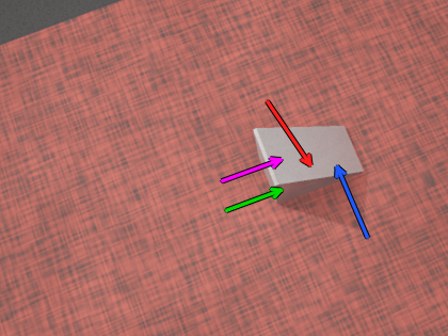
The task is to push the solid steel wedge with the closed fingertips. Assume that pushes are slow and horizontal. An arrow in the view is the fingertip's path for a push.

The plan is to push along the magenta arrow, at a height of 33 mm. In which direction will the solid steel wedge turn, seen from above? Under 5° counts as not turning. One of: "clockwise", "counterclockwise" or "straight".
straight
